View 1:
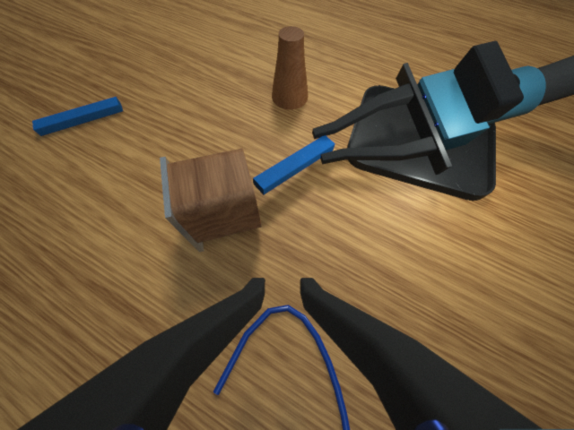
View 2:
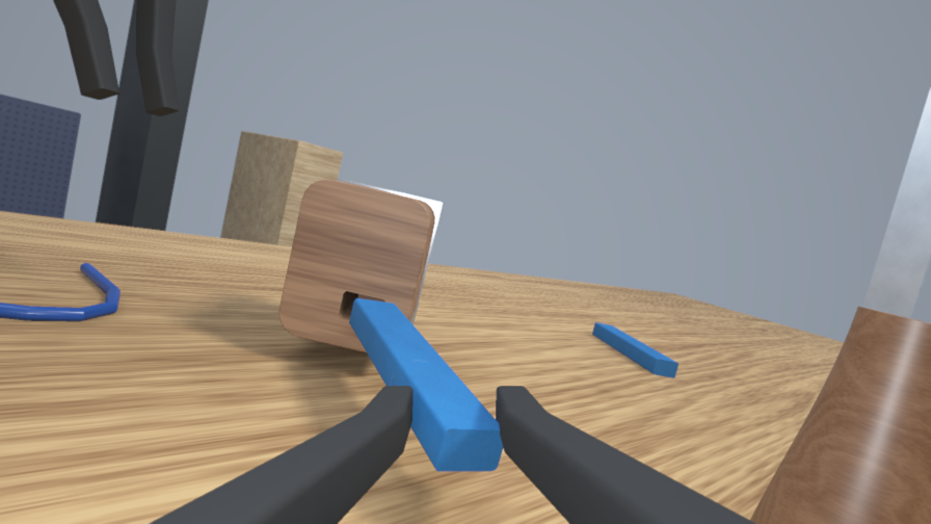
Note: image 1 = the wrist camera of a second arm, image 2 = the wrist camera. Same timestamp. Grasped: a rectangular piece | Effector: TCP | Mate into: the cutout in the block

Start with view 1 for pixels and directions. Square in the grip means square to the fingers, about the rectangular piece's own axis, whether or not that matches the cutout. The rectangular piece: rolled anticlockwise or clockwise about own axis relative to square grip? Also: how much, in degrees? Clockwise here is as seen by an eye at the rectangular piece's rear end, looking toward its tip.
15° clockwise

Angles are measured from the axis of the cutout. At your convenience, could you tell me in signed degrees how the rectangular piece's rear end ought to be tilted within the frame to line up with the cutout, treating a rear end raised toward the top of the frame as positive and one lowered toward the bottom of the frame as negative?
-18°

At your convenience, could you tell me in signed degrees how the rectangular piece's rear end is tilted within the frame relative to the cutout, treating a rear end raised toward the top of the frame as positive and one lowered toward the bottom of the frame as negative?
+18°

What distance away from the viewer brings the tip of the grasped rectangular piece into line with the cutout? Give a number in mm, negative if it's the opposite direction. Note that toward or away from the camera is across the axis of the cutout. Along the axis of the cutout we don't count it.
-2.5

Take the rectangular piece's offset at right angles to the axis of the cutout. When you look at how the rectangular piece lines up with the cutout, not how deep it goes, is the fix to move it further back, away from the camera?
No

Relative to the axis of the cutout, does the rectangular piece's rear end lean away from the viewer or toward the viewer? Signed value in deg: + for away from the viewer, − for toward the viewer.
17

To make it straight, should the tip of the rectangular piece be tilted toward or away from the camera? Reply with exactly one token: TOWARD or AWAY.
AWAY

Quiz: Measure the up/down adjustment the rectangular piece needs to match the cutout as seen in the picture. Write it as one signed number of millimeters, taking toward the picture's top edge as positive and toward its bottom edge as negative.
-4.7 mm

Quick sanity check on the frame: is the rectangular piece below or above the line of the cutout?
Above
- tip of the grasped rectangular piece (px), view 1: (258, 186)
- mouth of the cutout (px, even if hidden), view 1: (253, 192)
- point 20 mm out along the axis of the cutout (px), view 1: (272, 188)
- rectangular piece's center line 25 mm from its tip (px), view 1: (277, 174)
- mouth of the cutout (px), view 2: (362, 309)
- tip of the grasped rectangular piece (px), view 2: (372, 314)
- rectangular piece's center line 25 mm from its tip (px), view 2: (389, 337)
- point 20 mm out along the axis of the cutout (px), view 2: (353, 319)
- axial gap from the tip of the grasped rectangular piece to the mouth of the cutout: 6.4 mm
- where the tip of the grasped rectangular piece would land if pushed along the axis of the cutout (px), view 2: (375, 311)
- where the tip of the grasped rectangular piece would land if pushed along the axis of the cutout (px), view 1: (251, 188)

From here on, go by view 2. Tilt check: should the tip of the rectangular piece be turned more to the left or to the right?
right

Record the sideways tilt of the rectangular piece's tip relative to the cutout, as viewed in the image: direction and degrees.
Left, 22°
